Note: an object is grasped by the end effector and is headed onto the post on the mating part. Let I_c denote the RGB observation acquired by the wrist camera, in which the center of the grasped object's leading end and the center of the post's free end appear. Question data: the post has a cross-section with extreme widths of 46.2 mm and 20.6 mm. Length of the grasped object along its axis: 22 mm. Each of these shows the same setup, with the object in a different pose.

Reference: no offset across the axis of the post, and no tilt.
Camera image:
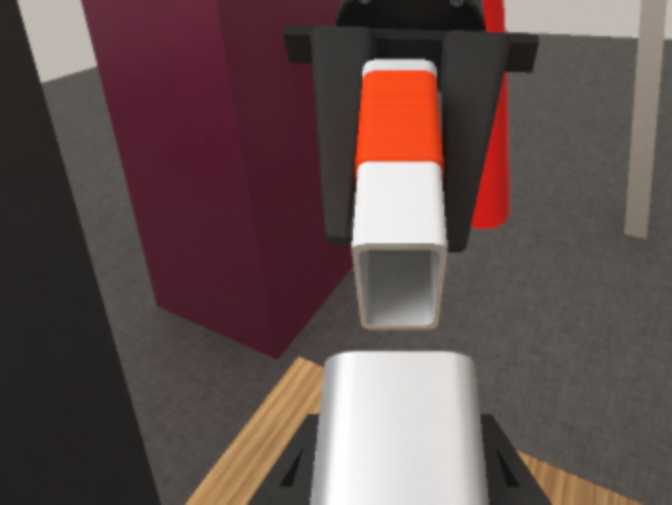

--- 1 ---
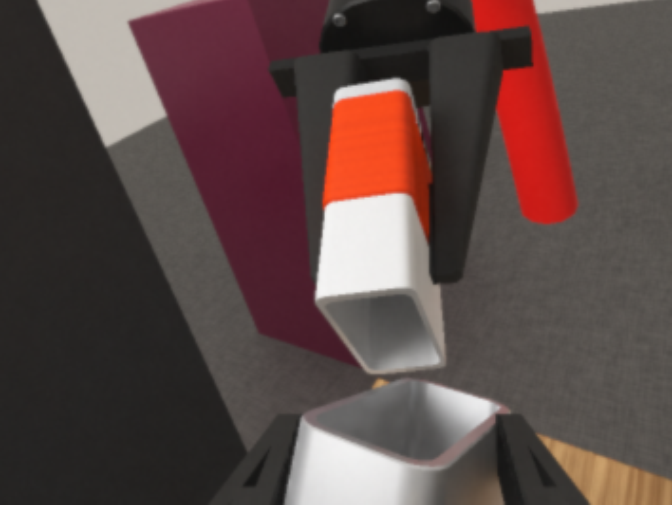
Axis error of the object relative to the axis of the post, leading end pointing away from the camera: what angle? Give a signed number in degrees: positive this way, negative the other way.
-28
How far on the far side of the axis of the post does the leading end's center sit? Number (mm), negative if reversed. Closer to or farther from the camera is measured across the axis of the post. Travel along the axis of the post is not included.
-0.8
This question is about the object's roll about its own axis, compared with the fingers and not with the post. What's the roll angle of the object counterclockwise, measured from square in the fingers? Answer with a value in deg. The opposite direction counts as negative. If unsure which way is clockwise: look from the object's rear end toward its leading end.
25
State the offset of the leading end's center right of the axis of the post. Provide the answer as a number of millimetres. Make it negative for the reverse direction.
6.3
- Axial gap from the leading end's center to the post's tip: 14.1 mm

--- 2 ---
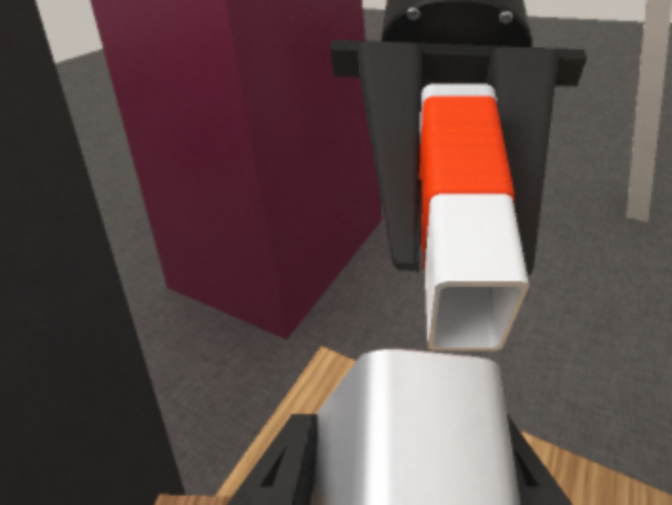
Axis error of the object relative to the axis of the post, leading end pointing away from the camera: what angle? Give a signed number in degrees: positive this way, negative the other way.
2
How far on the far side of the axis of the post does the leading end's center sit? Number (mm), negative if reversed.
-10.0
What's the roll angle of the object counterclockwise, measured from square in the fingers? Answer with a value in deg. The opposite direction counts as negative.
-18
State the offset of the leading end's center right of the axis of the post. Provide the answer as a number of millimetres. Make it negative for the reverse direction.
-18.4
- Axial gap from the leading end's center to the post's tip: 17.7 mm

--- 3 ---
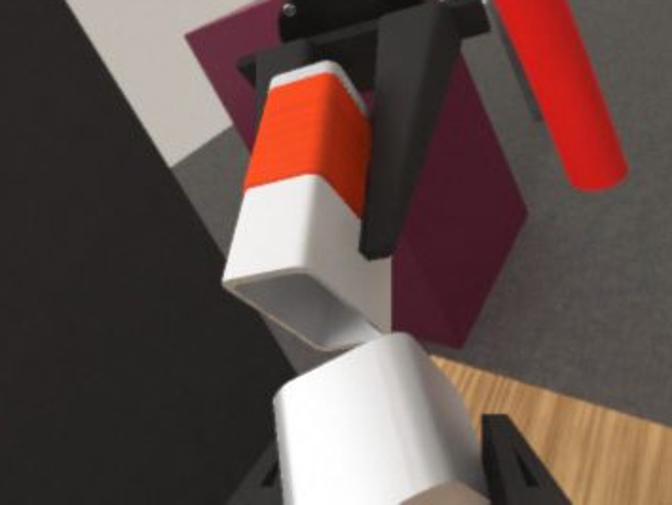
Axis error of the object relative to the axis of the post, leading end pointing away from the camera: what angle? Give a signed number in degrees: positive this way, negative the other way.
7
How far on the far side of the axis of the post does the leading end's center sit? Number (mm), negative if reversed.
1.9
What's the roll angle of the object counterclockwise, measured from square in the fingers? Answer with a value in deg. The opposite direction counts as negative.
19
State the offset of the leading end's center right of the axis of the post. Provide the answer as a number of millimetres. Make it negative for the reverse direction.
15.6
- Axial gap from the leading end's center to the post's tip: 15.1 mm

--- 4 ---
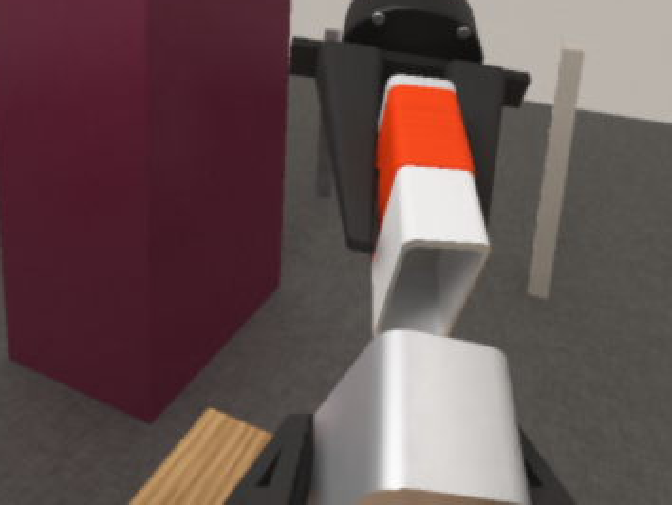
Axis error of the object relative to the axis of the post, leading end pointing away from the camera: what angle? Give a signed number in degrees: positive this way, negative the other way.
1
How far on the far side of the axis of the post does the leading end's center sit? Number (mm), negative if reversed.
-1.5
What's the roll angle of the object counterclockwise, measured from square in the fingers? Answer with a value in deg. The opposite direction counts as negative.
-22
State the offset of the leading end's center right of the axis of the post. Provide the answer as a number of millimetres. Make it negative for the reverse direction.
-8.3
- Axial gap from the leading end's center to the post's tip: 21.1 mm

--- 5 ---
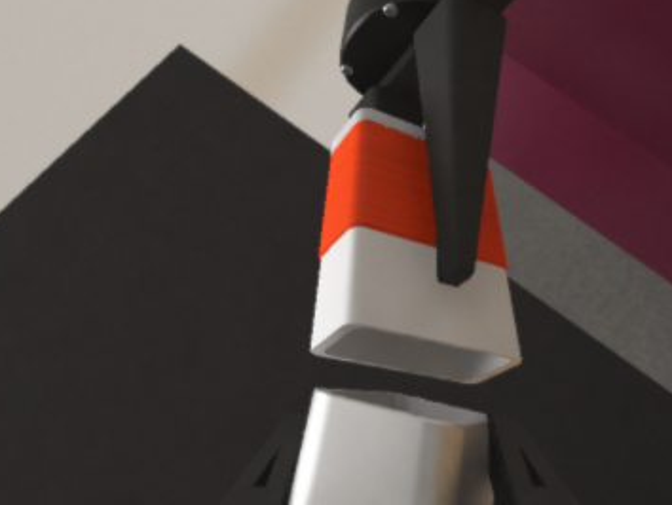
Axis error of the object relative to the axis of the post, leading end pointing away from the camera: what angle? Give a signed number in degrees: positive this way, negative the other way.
-17
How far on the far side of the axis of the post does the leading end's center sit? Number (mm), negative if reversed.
-5.3
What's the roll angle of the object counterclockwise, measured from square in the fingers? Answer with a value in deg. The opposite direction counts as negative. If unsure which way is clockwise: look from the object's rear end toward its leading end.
17
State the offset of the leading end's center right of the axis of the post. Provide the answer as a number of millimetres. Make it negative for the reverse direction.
-0.4
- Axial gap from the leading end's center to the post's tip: 10.3 mm

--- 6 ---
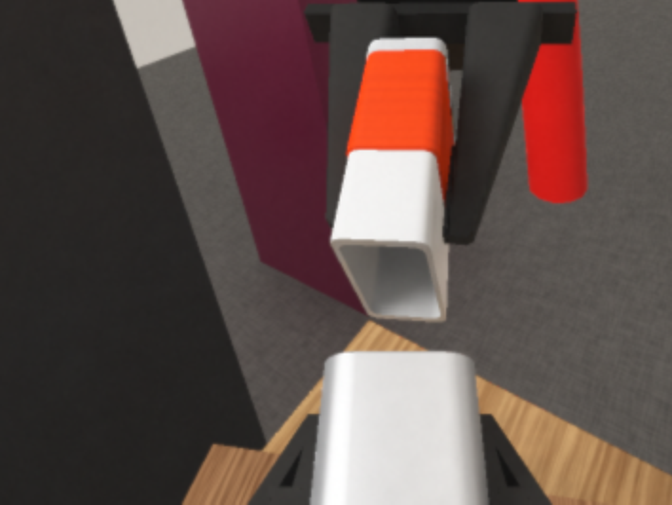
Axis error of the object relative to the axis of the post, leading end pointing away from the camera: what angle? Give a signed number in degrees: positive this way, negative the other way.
4
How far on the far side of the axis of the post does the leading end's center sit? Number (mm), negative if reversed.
5.9
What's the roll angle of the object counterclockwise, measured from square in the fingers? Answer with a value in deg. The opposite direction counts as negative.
0
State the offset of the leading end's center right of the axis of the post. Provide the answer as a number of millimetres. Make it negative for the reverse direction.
3.5
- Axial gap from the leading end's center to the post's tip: 19.8 mm

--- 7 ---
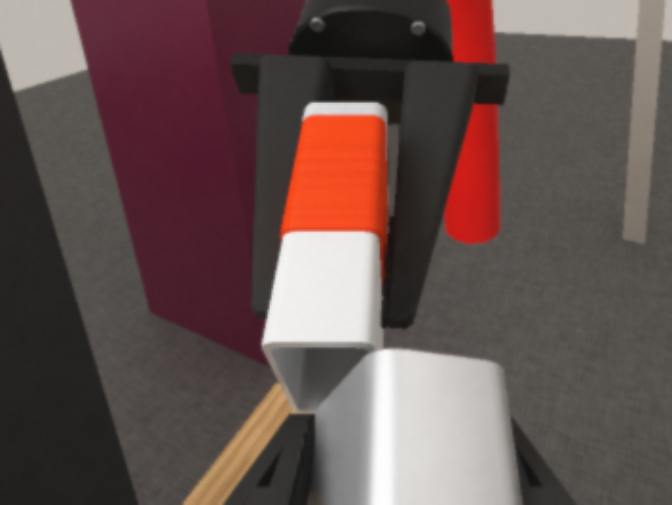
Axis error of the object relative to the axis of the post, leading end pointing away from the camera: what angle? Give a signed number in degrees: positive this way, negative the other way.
0
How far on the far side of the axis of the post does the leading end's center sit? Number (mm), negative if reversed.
1.1
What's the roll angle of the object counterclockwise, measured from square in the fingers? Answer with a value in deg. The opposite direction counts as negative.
-21
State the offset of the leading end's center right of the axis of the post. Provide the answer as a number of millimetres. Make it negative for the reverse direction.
14.0
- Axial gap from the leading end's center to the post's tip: 1.8 mm
